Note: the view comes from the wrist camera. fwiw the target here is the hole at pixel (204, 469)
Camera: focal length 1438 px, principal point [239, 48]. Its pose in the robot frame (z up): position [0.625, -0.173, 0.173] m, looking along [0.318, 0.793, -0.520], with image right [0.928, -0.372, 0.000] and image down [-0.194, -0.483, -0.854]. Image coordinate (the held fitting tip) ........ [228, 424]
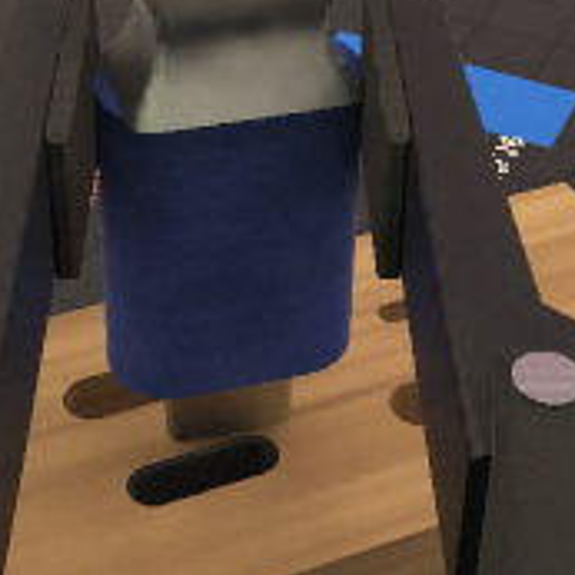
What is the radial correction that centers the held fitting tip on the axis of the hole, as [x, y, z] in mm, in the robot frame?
[-4.5, -4.2, 0.0]

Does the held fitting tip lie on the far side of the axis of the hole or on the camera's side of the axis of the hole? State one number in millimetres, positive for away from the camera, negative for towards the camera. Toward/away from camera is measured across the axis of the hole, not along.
+5.5

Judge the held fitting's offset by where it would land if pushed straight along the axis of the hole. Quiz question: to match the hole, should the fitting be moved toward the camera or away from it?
Toward it

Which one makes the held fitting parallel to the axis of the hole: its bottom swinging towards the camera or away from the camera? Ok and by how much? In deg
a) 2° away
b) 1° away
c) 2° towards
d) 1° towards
a

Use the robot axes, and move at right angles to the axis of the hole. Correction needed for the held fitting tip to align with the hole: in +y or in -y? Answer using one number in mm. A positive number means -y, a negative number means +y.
+4.2

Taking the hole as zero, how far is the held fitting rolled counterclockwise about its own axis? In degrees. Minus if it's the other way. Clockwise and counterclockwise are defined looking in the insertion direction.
-6

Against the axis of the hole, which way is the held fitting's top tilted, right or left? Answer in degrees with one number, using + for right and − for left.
0

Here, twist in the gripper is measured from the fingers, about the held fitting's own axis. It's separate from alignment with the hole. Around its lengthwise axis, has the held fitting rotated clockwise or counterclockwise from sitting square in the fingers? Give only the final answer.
Counterclockwise

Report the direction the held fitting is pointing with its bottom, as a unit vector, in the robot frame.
[-0.02, -0.03, -1.00]
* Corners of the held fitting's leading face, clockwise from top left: [167, 427], [282, 404], [289, 421], [173, 444]
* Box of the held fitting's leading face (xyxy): [167, 404, 289, 444]
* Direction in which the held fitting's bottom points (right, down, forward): [-0.01, 0.87, 0.49]
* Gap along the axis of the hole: 1.1 mm
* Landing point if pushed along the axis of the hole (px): [228, 431]
